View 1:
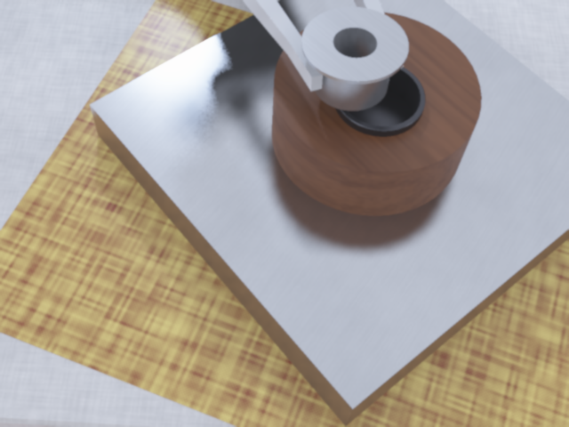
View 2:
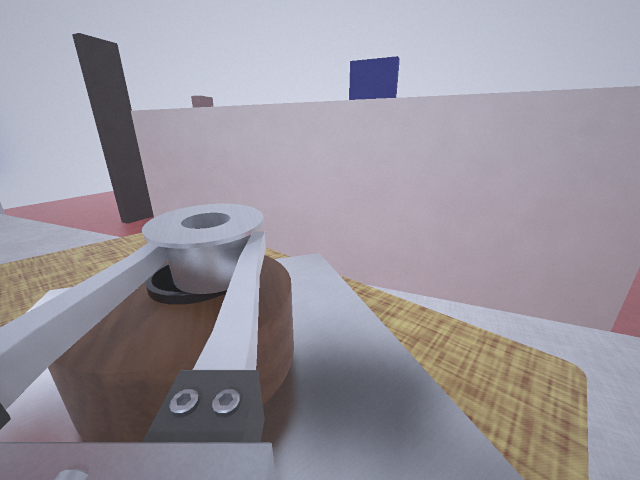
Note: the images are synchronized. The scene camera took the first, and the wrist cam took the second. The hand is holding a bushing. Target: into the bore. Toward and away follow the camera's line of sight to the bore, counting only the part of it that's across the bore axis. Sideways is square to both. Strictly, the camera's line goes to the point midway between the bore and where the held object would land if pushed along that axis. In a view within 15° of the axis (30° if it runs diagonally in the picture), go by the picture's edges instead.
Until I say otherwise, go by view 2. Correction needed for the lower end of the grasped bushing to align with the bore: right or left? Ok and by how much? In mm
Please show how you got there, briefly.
Leading end at (215, 271), bore at (196, 271)
Gap along the axis ≈ 4.2 mm
Pushed straight in, it lands at (216, 279)
Its miss has a component of 19.1 px right
Scale that way ≈ 2.05 px/mm
Offset = 19.1 / 2.05 = 9.3 mm
So: 9.3 mm left
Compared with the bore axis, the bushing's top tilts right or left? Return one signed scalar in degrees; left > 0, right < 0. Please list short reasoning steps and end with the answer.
Leading end at (215, 271)
20 mm back along its center line: (209, 235)
If it were straight, that would be at (209, 234)
The difference has a component of 1.2 px left
At about 2.22 px/mm, that's 1.2 / 2.22 = 0.5 mm
Its top leans asin(0.5 / 20) = 1° that way, so its leading end points right
So: 1
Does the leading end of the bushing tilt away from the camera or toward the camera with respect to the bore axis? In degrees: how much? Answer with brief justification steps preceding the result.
Leading end at (215, 271)
20 mm back along its center line: (209, 235)
If it were straight, that would be at (209, 234)
The difference has a component of 0.8 px toward the camera
At about 0.65 px/mm, that's 0.8 / 0.65 = 1.2 mm
Its top leans asin(1.2 / 20) = 3° that way, so its leading end points away from the camera
So: 3 deg away
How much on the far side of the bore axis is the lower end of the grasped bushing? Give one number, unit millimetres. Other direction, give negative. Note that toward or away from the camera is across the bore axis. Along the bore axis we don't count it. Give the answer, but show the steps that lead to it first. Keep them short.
View 2: leading end at (215, 271), bore at (196, 271)
View 1: leading end at (350, 83), bore at (380, 93)
Let g be the gap along the axis, d the offset away from view 2's camera, and s the offset to the right in view 2
s ≈ 9.3 mm
In view 2 it looks -1.9 mm out along the axis: 0.91 g + 0.41 d - 0.01 s = -1.9
In view 1 it looks -16.4 mm across the axis (right is positive): 0.85 d - 0.53 s = -16.4
Solving: g = 4.1 mm, d = -13.5 mm
So: -13.5
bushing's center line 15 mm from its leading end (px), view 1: (352, 61)
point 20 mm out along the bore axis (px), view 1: (386, 67)
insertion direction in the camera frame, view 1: [-0.04, 0.52, 0.85]
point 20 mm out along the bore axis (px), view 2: (189, 236)
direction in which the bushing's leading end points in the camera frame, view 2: [0.00, 0.91, 0.42]
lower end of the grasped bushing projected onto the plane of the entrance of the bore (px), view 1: (349, 88)
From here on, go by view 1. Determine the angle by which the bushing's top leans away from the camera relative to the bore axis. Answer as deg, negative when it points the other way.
3
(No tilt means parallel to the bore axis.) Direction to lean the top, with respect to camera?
Toward the camera.
